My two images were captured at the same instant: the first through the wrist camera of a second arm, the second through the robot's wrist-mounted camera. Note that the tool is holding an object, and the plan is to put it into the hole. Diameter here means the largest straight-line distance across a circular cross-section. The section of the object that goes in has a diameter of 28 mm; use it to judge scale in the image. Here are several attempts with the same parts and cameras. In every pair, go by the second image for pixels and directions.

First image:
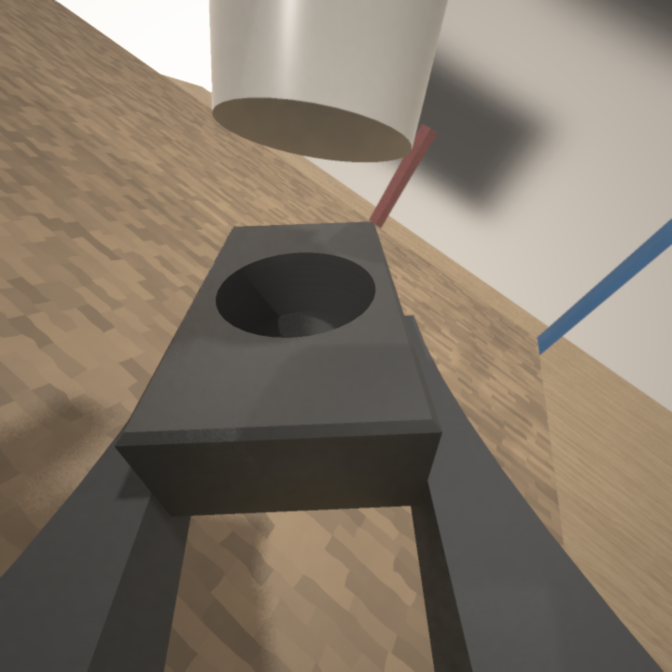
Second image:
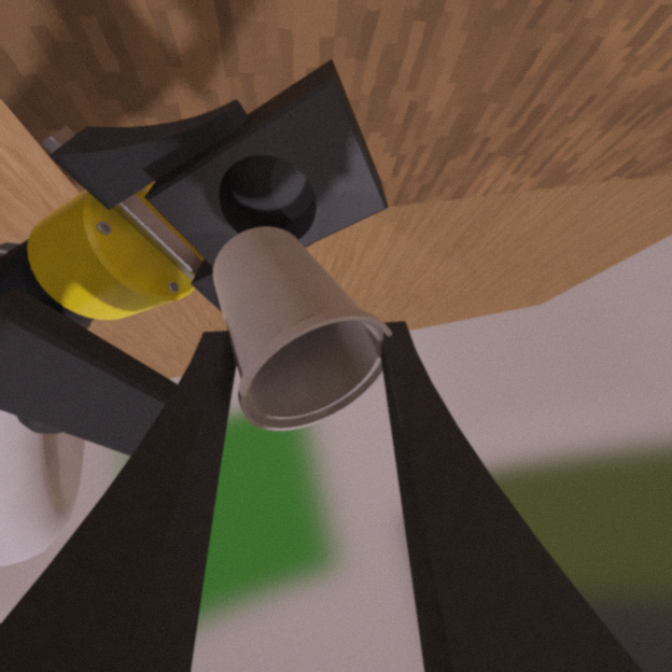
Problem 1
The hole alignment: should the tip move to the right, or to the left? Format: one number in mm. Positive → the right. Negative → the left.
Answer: -1.6
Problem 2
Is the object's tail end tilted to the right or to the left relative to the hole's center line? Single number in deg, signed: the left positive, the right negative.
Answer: -22.7
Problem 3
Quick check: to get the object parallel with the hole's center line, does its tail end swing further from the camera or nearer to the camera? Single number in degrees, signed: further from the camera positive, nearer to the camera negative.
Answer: 8.5
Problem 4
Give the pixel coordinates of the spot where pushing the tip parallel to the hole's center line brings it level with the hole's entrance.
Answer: [270, 223]

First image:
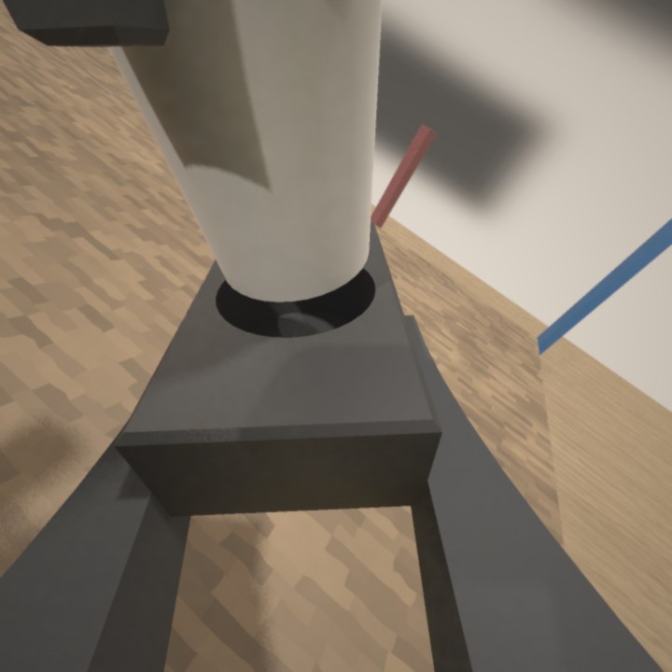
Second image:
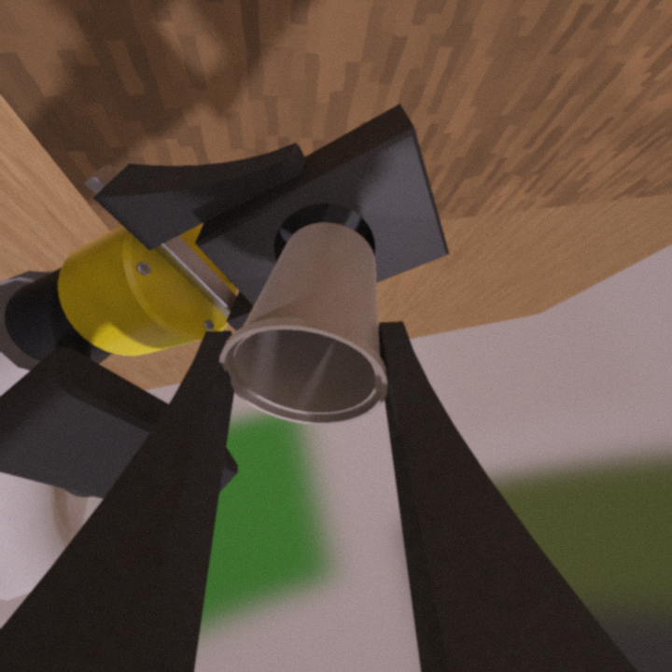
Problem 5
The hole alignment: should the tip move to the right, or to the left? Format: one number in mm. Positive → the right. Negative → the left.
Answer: -1.1
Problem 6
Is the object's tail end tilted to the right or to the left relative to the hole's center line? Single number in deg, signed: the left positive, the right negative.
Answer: 8.9
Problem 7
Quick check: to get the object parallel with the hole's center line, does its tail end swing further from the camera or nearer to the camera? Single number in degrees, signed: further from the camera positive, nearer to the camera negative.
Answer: 0.2
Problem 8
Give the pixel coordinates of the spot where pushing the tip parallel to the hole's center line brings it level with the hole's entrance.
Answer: [328, 252]
